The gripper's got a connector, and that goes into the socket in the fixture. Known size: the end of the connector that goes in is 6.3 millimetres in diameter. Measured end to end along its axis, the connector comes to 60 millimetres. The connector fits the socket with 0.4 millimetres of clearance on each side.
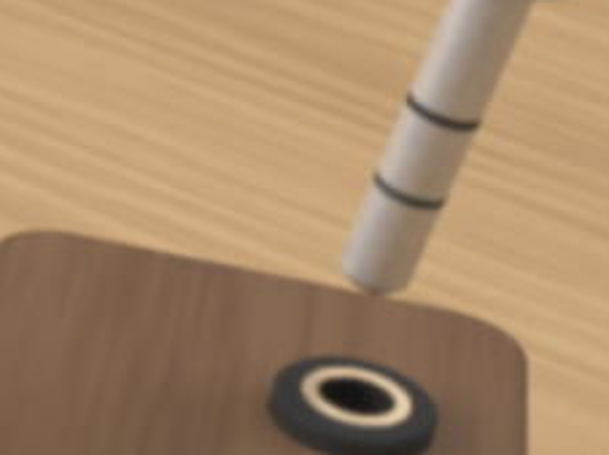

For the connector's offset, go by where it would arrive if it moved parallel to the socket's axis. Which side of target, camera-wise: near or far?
Far.
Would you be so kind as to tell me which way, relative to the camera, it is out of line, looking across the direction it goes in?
Away from the camera
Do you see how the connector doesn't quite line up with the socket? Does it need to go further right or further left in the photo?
It needs to go further right.
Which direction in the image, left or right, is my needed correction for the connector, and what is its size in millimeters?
Right, 1.4 mm
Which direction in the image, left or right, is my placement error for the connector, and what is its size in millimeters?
Left, 1.4 mm
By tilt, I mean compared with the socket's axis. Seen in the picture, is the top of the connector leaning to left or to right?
right
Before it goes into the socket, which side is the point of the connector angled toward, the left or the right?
It's angled toward the left.
